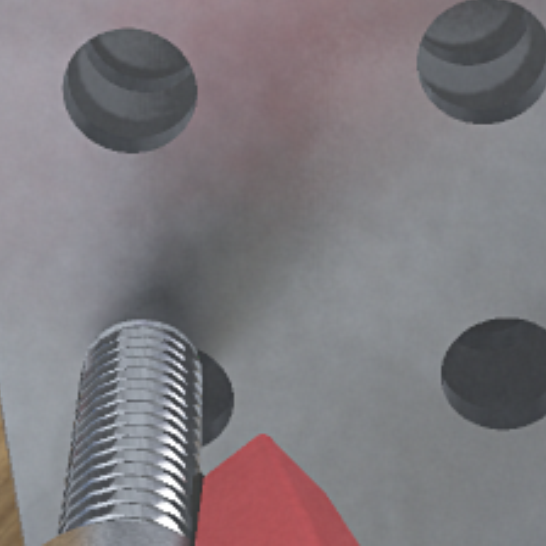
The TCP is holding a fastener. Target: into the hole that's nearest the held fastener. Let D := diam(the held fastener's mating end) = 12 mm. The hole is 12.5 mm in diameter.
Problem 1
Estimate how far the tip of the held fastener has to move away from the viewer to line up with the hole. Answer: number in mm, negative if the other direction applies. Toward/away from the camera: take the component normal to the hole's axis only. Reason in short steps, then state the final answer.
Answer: Tip at [142, 371], hole at [170, 399]
Gap along the axis ≈ 0.5 mm
Pushed straight in, it lands at [142, 368]
Its miss has a component of 26.8 px toward the viewer
Scale that way ≈ 8.91 px/mm
Offset = 26.8 / 8.91 = 3.0 mm
So: 3.0
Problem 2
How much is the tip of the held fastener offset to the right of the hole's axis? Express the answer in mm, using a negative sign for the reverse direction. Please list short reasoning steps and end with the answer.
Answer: Tip at [142, 371], hole at [170, 399]
Gap along the axis ≈ 0.5 mm
Pushed straight in, it lands at [142, 368]
Its miss has a component of 32.2 px to the left
Scale that way ≈ 10.22 px/mm
Offset = 32.2 / 10.22 = 3.2 mm
So: -3.2
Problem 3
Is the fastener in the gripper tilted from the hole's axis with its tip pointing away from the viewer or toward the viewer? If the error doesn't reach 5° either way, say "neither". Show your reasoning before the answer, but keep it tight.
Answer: Tip at [142, 371]
20 mm back along its center line: [132, 489]
If it were straight, that would be at [121, 497]
The difference has a component of 9.2 px toward the viewer
At about 9.91 px/mm, that's 9.2 / 9.91 = 0.9 mm
Its back end leans asin(0.9 / 20) = 3° that way, so its tip points away from the viewer
So: neither
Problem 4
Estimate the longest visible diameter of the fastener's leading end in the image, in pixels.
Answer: 118 px
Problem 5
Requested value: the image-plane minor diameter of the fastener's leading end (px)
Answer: 105 px
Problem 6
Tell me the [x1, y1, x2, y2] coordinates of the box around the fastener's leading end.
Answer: [83, 317, 201, 423]
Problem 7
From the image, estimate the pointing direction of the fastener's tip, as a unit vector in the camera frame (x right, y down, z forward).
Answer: [-0.03, -0.26, 0.96]
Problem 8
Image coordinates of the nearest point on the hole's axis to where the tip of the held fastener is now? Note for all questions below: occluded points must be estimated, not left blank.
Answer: [170, 402]
